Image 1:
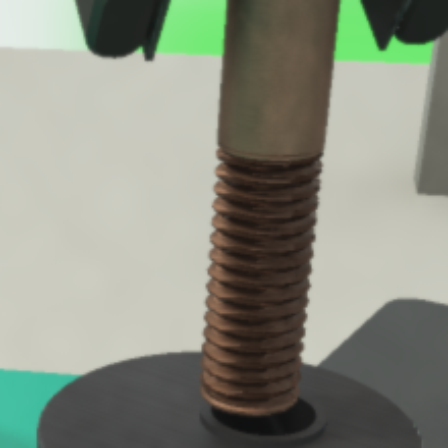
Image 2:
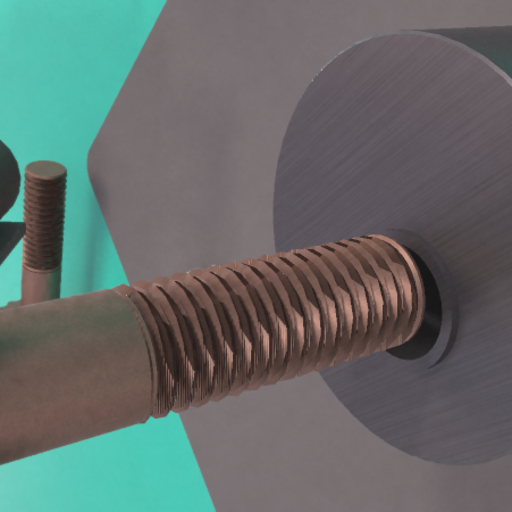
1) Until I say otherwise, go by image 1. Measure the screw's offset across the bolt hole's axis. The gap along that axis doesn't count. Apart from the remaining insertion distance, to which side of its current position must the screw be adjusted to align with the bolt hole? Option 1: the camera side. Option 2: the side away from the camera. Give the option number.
2
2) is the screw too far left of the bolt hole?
yes
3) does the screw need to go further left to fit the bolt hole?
no
